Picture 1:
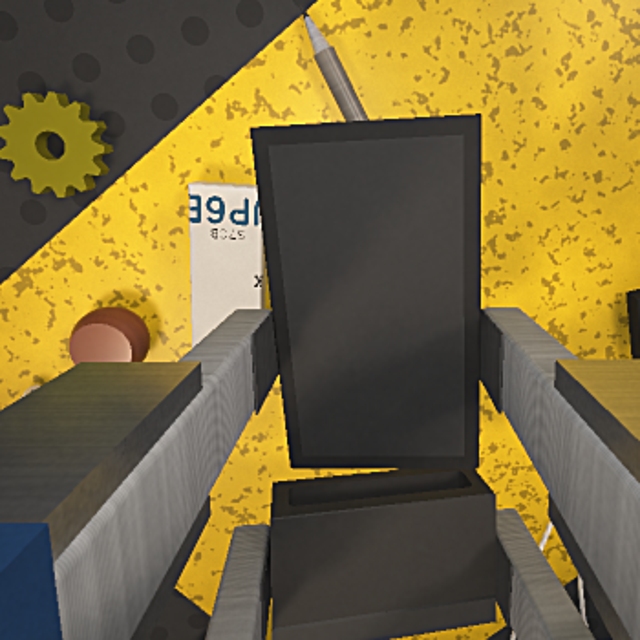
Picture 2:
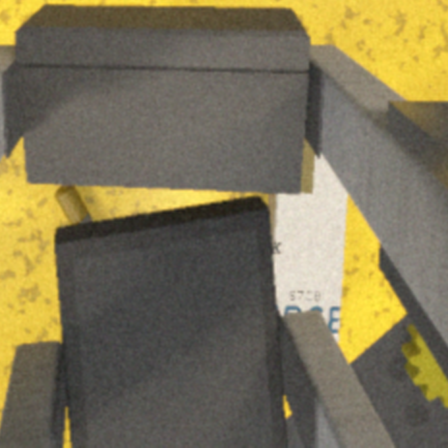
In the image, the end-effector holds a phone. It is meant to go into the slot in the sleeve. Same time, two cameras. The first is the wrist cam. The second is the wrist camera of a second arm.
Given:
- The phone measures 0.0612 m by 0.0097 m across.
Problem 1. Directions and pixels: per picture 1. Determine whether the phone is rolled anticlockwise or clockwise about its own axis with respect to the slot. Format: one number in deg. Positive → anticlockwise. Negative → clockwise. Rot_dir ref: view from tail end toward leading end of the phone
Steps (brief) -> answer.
Across its leading end, its midline runs from (292, 458) to (477, 458)
Matched to the slot, that would run from (290, 475) to (471, 443)
So it's rolled about 14° clockwise
So: -14
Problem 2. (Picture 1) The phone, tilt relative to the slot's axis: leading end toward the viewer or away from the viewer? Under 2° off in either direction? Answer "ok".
away
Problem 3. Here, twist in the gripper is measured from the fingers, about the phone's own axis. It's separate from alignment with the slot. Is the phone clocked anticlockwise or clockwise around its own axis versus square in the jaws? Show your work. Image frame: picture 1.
Across its leading end, its midline runs from (292, 458) to (477, 458)
Square in the fingers, that would run from (291, 462) to (476, 455)
So it's rolled about 3° clockwise
So: clockwise
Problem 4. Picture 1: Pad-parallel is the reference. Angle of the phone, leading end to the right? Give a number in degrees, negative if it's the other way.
3
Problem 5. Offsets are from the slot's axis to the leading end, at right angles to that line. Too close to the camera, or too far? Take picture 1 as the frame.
Too close.
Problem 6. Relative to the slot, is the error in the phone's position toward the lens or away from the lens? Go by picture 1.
Toward the lens
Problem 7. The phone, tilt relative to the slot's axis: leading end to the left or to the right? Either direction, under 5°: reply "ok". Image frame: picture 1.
ok
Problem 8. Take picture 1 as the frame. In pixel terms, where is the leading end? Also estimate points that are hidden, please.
(383, 458)
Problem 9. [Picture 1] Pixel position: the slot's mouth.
(381, 487)
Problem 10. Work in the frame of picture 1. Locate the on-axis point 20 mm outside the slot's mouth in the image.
(380, 429)
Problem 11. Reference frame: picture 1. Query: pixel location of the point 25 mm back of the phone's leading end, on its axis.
(379, 391)
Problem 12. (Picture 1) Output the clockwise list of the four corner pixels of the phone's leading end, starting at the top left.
(295, 449), (475, 448), (480, 469), (289, 469)
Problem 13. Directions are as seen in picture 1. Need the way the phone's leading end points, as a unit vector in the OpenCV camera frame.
[0.06, 0.96, 0.26]
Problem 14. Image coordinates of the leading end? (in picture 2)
(163, 217)
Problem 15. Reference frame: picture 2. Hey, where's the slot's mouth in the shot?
(163, 165)
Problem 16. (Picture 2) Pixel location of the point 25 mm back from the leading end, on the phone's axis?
(170, 304)
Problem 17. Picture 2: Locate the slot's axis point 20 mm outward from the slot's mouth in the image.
(164, 223)
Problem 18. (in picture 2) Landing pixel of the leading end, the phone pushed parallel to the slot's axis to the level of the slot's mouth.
(163, 177)
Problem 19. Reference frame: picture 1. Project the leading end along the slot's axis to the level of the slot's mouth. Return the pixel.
(383, 496)
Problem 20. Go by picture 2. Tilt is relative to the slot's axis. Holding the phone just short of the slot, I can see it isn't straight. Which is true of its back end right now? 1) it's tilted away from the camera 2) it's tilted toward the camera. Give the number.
2
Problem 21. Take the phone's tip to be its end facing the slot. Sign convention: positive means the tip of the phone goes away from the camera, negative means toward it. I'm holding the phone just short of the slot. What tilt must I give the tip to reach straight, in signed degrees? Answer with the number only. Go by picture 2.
-13
